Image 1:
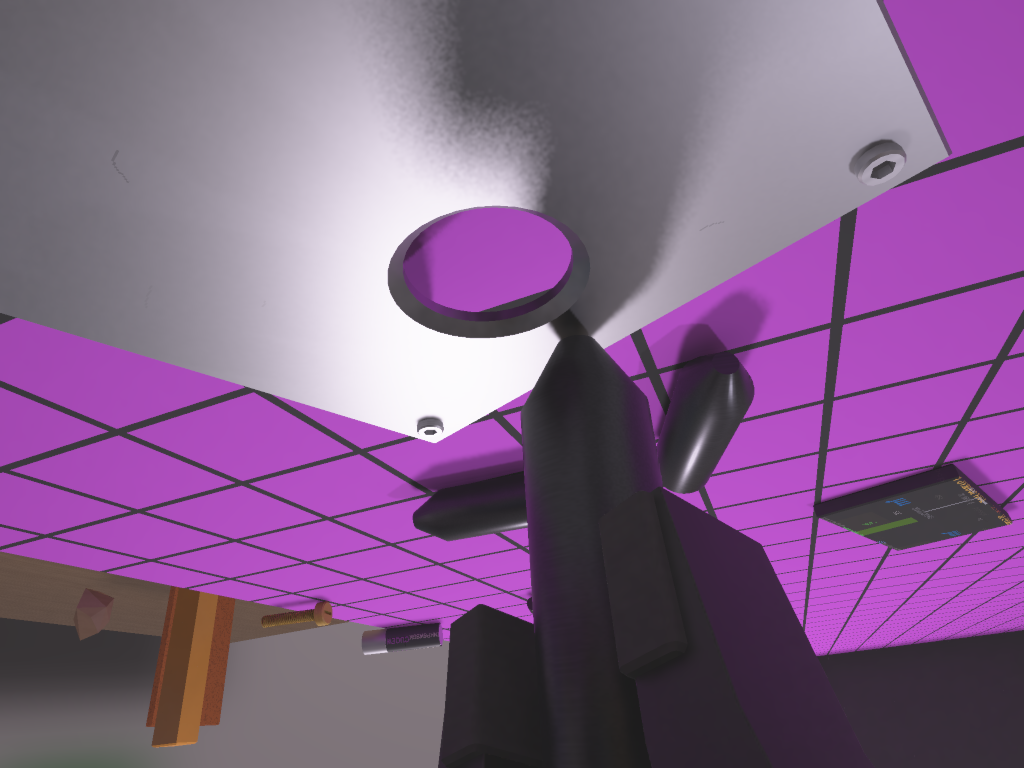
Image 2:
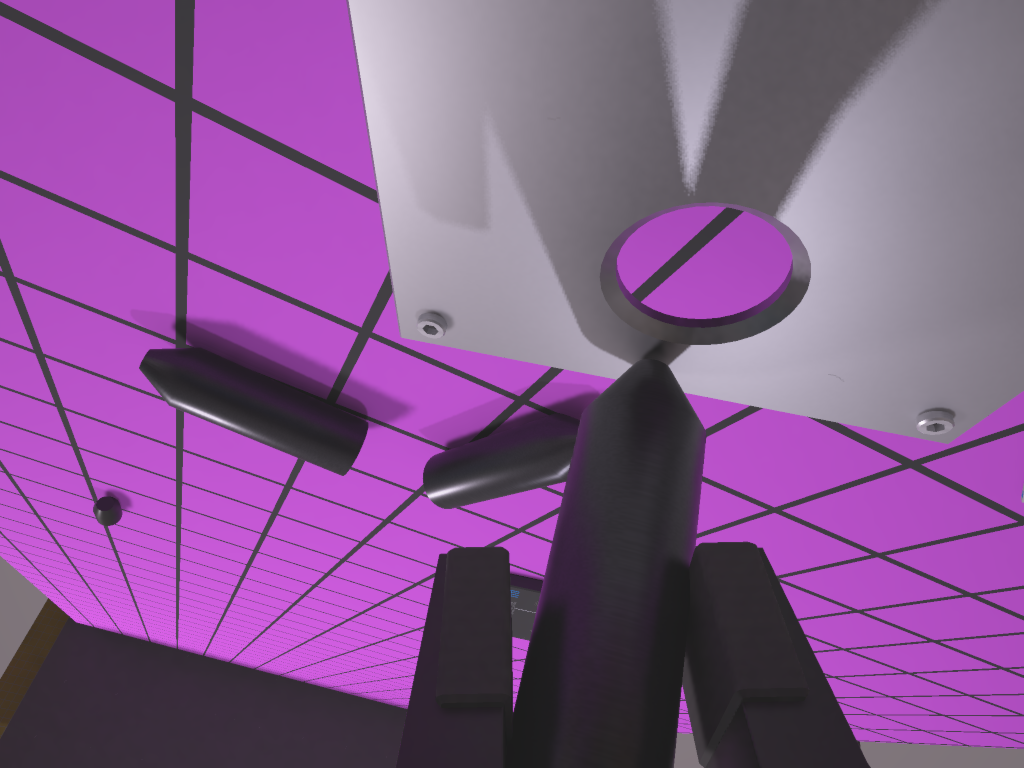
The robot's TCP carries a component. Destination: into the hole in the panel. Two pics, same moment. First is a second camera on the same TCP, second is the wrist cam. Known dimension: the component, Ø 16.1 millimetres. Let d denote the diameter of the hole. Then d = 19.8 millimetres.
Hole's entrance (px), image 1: (489, 281)
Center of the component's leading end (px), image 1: (576, 345)
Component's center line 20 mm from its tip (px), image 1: (593, 490)
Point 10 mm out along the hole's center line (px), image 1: (496, 354)
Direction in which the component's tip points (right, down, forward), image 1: [-0.05, -0.89, 0.46]
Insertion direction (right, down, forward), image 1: [-0.09, -0.86, 0.50]
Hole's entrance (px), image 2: (700, 283)
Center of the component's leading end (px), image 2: (651, 371)
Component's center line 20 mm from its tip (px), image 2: (629, 503)
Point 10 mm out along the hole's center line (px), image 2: (697, 351)
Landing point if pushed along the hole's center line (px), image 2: (652, 363)
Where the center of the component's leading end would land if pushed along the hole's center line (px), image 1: (575, 337)
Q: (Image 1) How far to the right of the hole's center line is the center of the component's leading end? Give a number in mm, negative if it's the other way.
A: 9.5
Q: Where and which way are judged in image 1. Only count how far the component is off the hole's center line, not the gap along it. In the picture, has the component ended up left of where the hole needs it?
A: No
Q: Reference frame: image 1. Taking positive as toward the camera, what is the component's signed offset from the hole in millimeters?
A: -14.2 mm
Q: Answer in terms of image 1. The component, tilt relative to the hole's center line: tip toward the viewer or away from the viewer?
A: Toward
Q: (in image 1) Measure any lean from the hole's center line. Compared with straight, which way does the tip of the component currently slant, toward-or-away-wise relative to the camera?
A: Toward the camera
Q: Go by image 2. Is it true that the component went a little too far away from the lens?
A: Yes
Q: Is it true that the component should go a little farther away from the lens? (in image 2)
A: No
